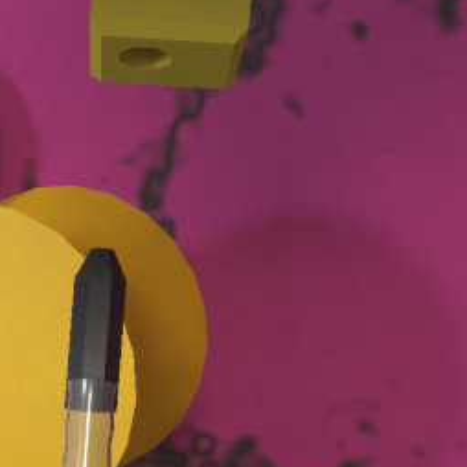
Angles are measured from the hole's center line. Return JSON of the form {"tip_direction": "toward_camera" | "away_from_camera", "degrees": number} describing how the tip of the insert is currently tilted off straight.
{"tip_direction": "toward_camera", "degrees": 4.1}

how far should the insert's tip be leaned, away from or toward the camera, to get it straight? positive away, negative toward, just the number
+4.1°

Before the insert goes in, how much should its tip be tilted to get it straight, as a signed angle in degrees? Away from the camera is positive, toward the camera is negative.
+4.1°

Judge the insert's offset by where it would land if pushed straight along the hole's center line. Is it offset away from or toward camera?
Toward

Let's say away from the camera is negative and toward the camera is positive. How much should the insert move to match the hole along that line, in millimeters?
-2.4 mm

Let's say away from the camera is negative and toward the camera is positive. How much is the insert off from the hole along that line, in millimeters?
+2.4 mm

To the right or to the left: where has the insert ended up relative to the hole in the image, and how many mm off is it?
To the left, 3.3 mm
